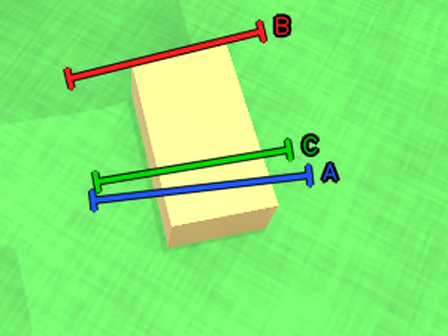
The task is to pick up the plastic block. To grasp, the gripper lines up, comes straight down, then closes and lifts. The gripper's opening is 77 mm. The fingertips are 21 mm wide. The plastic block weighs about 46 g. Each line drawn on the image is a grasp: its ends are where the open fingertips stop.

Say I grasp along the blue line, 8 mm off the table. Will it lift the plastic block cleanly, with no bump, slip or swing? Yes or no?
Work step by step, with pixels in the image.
Open fingertips: (93, 200) and (309, 175)
Way in: clear.
The fingers overlap it by 15 mm from their tips.
Width at the pads: 35 mm
Once gripped, the pads press on it head-on.
Weight: about 46 g
Center of mass: (197, 143), 16 mm horizontally from the middle of where it's gripped
The pads can hold that.
Answer: Yes
